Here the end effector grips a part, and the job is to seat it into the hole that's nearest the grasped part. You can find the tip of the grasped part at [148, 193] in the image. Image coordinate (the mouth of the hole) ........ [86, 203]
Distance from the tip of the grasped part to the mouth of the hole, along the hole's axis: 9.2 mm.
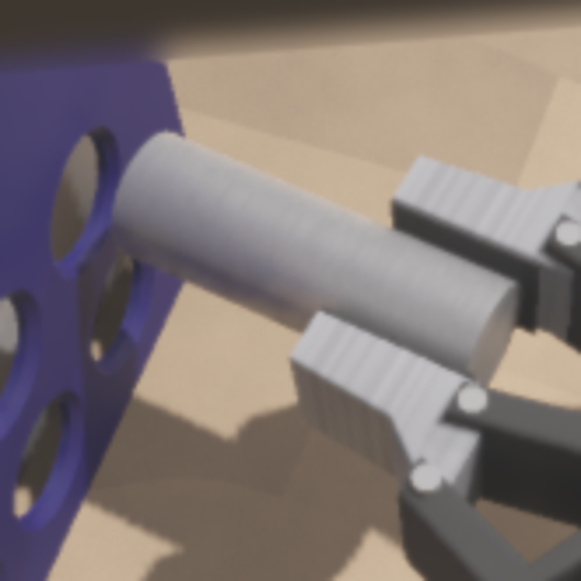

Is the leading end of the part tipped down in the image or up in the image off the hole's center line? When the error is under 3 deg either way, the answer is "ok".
up
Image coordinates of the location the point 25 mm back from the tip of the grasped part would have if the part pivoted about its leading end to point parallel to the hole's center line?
[283, 230]
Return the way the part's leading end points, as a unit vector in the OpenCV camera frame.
[-0.89, -0.41, 0.19]
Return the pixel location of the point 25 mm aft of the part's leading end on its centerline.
[273, 249]
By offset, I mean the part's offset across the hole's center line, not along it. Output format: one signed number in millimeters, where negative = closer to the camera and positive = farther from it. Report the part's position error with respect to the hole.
2.8
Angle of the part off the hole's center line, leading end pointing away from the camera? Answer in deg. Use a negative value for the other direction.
5
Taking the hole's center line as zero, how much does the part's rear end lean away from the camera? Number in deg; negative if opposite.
-5
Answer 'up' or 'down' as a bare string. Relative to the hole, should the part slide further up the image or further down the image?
down
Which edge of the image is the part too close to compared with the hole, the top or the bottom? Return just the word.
top
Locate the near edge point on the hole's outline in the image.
[60, 196]
